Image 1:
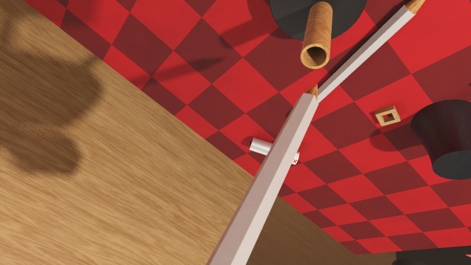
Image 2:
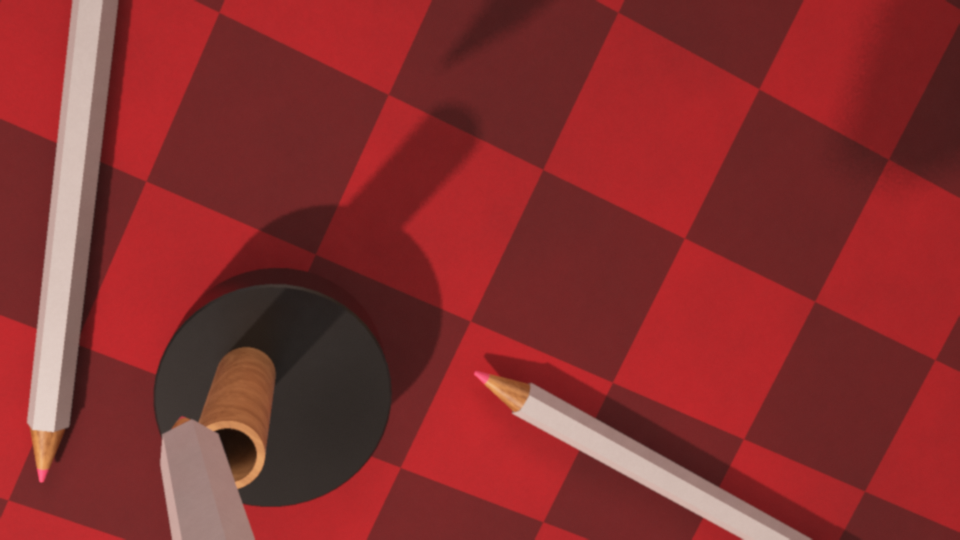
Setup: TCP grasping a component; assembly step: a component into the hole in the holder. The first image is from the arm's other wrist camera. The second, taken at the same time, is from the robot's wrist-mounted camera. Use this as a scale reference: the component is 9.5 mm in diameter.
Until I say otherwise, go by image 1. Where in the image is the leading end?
(316, 84)
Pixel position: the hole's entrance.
(314, 56)
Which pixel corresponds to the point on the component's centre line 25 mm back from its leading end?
(301, 115)
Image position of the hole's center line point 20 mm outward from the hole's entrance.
(311, 81)
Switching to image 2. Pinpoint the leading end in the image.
(182, 419)
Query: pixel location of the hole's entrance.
(227, 455)
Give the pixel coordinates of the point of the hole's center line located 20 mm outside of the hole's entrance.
(215, 504)
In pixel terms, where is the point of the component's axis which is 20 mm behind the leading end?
(192, 460)
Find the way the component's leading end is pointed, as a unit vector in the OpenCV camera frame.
[-0.37, -0.16, 0.91]
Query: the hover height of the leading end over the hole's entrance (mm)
6
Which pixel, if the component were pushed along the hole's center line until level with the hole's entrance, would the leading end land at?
(186, 407)
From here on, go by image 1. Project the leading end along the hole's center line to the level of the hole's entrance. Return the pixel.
(317, 77)
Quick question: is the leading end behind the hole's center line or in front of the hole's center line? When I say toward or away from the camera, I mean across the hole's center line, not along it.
behind
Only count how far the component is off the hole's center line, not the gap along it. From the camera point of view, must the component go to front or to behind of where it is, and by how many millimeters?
To front, 11 mm
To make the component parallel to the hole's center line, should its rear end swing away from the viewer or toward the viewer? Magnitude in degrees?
4 degrees away
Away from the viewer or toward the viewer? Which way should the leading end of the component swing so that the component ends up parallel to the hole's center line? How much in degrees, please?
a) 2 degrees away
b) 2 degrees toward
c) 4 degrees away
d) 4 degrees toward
d
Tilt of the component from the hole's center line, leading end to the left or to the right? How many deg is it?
11 degrees right
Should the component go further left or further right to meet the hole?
left
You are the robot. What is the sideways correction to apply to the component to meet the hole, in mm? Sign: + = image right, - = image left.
-2 mm
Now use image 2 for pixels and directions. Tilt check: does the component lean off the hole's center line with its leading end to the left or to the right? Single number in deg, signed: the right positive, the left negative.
-11
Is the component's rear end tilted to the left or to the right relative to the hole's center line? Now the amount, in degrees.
11 degrees right
